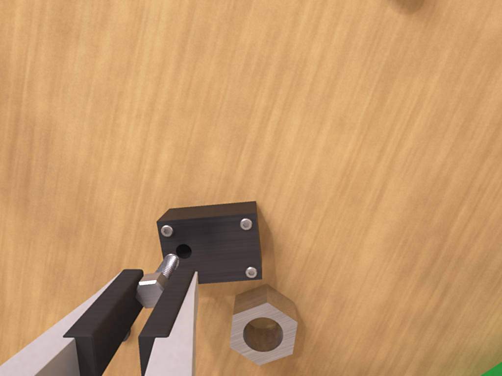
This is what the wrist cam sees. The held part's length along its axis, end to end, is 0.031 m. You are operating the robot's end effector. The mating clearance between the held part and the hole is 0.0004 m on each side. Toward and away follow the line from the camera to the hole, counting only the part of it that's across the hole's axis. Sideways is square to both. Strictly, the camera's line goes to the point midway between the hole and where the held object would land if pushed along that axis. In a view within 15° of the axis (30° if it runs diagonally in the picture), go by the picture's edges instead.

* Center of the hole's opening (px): (183, 251)
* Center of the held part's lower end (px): (172, 260)
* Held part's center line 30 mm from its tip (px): (150, 294)
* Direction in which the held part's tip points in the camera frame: [0.03, -0.23, 0.97]
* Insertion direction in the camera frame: [0.03, -0.23, 0.97]
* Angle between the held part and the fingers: 2 degrees
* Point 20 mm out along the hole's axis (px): (173, 269)
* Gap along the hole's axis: 10.8 mm
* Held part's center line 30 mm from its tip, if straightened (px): (150, 294)
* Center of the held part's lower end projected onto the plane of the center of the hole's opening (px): (177, 251)

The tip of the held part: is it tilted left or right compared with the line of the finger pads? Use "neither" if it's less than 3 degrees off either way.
neither

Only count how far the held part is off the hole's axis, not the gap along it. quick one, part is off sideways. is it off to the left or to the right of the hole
to the left

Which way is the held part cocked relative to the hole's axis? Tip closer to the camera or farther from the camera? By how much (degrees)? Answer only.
0 degrees
